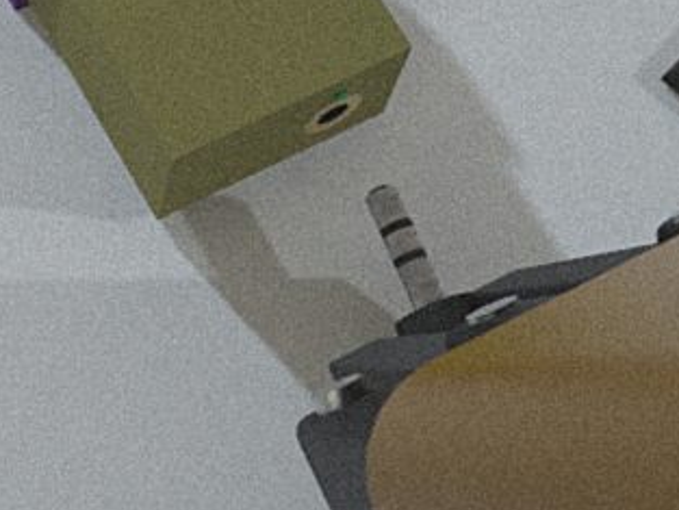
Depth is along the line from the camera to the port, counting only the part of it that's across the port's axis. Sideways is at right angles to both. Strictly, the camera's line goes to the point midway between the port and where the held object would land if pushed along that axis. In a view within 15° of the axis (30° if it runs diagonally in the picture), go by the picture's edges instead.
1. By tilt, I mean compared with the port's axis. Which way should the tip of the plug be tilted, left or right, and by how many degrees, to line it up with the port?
Left, 8 degrees
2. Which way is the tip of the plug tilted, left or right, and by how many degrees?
Right, 8 degrees
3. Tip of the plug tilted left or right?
Right
